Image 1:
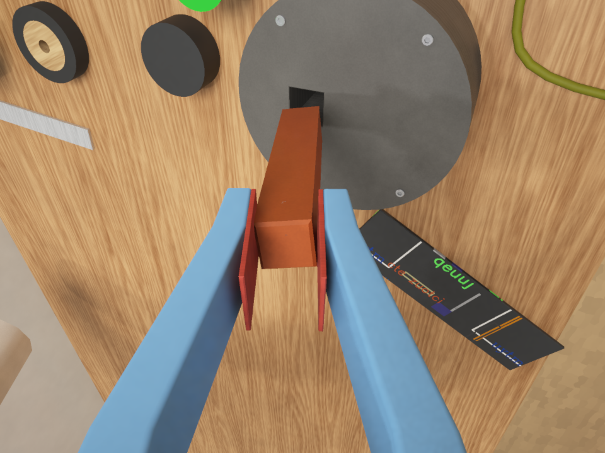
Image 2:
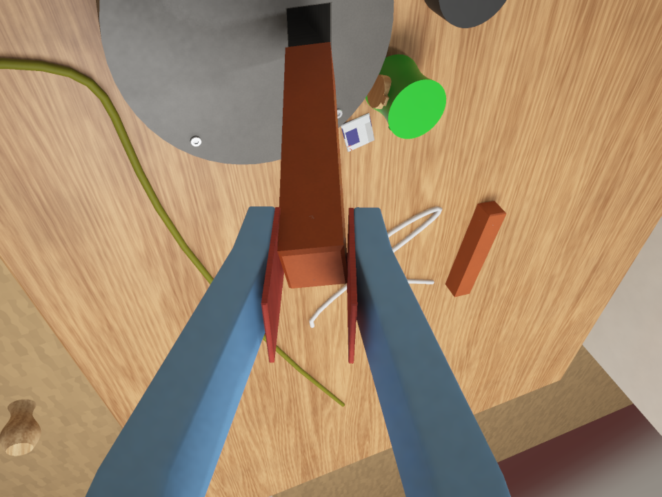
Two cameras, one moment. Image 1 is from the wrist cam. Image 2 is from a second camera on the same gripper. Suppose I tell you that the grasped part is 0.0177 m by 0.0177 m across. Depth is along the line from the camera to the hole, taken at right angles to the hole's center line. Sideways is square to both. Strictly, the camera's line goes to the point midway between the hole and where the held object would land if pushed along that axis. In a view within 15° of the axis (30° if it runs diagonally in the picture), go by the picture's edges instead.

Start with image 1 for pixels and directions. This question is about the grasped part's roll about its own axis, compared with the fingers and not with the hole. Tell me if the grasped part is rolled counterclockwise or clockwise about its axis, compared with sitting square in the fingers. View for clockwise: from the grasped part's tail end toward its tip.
Counterclockwise
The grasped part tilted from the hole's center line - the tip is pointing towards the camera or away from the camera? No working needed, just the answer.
Away
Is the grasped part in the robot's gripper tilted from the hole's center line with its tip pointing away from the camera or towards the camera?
Away
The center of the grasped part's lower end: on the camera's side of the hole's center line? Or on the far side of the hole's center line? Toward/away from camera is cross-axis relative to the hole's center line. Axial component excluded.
Camera's side
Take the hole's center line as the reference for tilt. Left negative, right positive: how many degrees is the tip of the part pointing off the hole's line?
-11.0°
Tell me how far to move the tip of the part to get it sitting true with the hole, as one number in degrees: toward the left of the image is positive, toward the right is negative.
-11.0°
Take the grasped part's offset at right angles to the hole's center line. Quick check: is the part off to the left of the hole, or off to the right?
It's off to the right.
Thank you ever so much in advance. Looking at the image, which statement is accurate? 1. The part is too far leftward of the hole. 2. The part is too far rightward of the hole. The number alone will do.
2
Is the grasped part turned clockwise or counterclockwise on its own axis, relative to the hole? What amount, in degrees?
Counterclockwise, 8.0°
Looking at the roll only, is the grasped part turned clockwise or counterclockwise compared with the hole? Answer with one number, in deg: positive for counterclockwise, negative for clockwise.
+8.0
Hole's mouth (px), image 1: [305, 107]
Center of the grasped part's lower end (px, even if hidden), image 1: [302, 124]
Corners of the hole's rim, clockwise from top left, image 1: [288, 86], [323, 93], [322, 127], [289, 120]
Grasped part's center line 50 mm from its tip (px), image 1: [296, 170]
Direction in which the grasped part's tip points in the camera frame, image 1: [0.05, -0.55, 0.83]
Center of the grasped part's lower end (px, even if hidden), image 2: [310, 63]
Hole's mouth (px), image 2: [309, 29]
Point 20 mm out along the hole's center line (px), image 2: [325, 48]
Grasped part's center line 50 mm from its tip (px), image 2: [312, 146]
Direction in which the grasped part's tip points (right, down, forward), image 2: [-0.04, -0.79, 0.61]
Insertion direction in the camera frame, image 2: [-0.36, -0.67, 0.66]
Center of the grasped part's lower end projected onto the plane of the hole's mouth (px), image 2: [292, 39]
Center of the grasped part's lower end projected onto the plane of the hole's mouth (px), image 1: [320, 104]
